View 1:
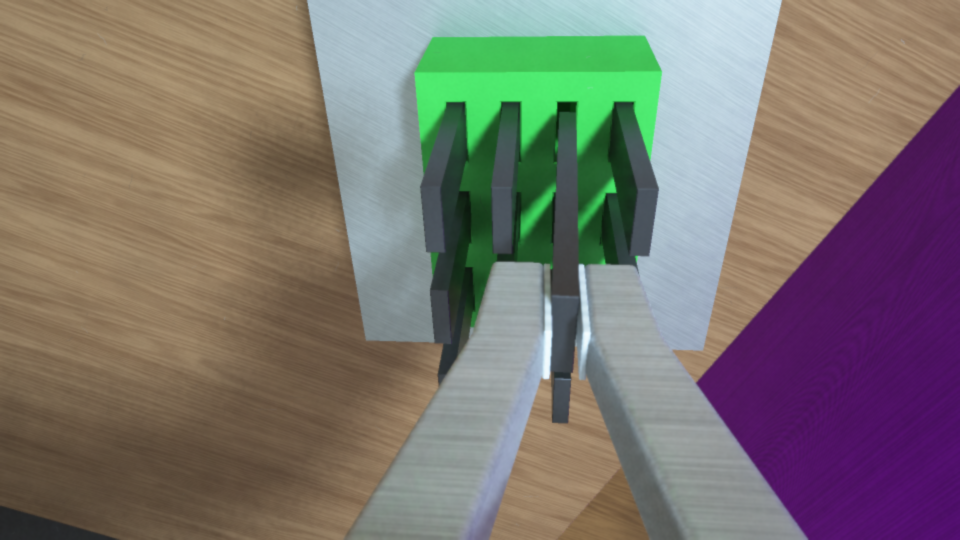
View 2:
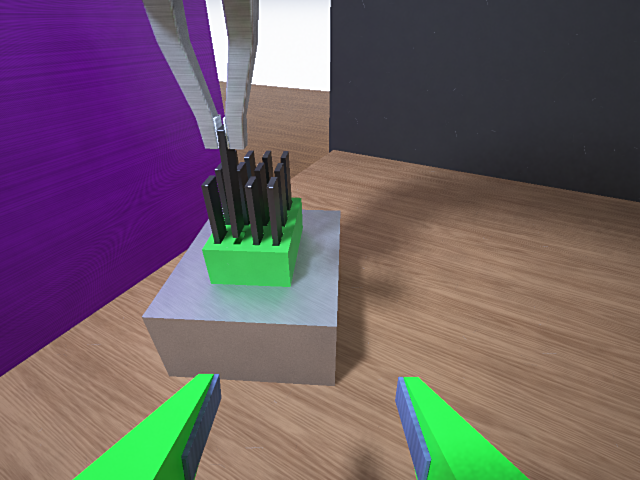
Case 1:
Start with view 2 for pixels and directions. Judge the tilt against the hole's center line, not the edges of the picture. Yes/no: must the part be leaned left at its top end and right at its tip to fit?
yes
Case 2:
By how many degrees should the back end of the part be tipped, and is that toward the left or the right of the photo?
2°, toward the left.
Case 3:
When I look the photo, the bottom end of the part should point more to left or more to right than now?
right
